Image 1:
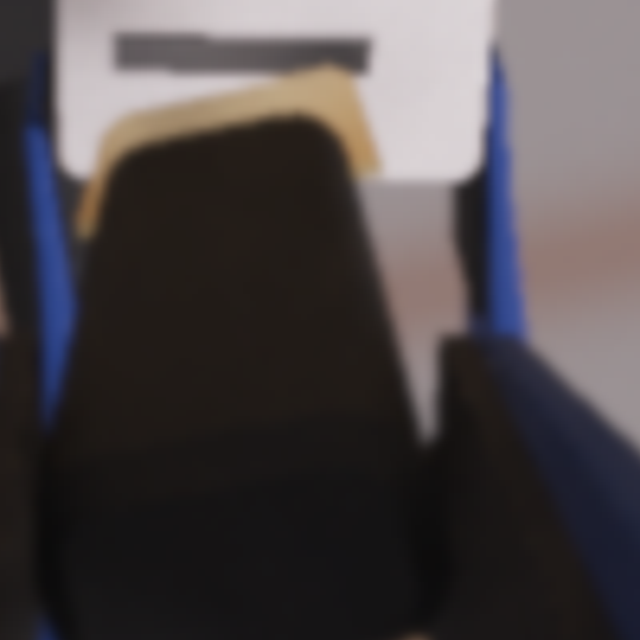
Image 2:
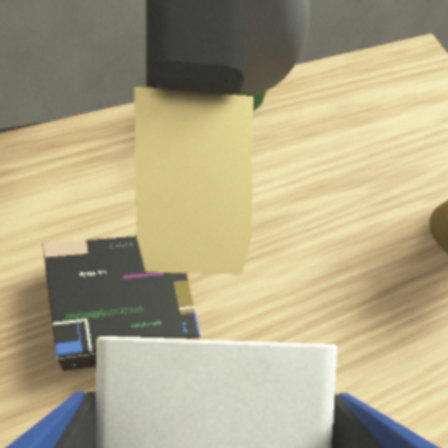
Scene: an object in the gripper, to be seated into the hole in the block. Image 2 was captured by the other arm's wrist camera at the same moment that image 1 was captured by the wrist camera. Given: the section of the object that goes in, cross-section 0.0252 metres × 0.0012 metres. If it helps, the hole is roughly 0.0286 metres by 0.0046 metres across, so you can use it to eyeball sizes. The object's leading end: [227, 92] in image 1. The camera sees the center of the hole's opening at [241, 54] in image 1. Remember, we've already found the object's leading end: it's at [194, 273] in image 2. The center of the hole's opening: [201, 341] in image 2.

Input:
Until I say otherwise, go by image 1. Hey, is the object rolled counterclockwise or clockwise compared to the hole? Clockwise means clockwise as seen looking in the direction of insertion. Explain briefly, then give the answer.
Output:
Across its tip, its midline runs from [129, 114] to [328, 70]
Matched to the hole, that would run from [126, 90] to [329, 94]
So it's rolled about 14° counterclockwise
Final answer: Counterclockwise
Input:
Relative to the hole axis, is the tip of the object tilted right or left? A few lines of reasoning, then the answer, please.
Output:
Tip at [227, 92]
50 mm back along its center line: [231, 245]
If it were straight, that would be at [256, 247]
The difference has a component of 25.5 px left
At about 13.4 px/mm, that's 25.5 / 13.4 = 1.9 mm
Its back end leans asin(1.9 / 50) = 2° that way, so its tip points right
Final answer: Right
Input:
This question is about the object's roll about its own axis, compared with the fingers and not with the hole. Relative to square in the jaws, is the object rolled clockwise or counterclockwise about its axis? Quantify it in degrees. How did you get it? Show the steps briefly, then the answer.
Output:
Across its tip, its midline runs from [129, 114] to [328, 70]
Square in the fingers, that would run from [126, 90] to [329, 94]
So it's rolled about 14° counterclockwise
Final answer: 14° counterclockwise
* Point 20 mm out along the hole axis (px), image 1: [251, 97]
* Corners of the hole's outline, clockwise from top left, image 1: [110, 32], [373, 34], [371, 76], [110, 74]
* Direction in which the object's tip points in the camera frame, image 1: [0.05, -0.34, 0.94]
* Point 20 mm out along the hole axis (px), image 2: [205, 249]
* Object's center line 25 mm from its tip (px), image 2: [194, 155]
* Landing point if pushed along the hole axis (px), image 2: [192, 341]
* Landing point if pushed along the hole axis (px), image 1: [222, 61]
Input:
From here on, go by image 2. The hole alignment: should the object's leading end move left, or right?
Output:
Right
